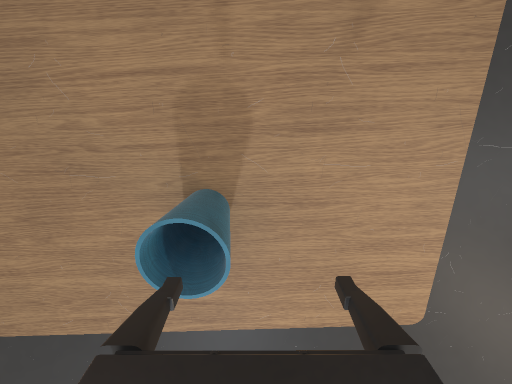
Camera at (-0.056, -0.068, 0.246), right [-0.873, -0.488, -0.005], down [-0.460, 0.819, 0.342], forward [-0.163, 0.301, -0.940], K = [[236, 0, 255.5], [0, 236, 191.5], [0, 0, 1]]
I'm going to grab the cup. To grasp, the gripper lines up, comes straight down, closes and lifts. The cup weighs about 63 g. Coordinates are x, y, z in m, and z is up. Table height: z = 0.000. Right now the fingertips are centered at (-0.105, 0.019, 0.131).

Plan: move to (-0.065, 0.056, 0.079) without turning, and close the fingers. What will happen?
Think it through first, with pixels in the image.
Open fingertips: (138, 250) and (248, 250)
Their height above the table: 0.079 m
Way in: clear.
The fingers overlap it by 0.016 m from their tips.
Width at the pads: 0.071 m
Once gripped, the pads press on it head-on.
Weight: about 63 g
Center of mass: (198, 229), 0.003 m horizontally from the middle of where it's gripped
The pads can hold that.
Answer: It's held firmly, and lifts cleanly.

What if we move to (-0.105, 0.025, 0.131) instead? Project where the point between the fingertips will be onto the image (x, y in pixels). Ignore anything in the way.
(253, 289)

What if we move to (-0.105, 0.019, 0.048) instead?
(258, 219)

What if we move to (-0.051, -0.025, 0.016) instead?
(231, 144)

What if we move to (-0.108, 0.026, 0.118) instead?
(256, 277)
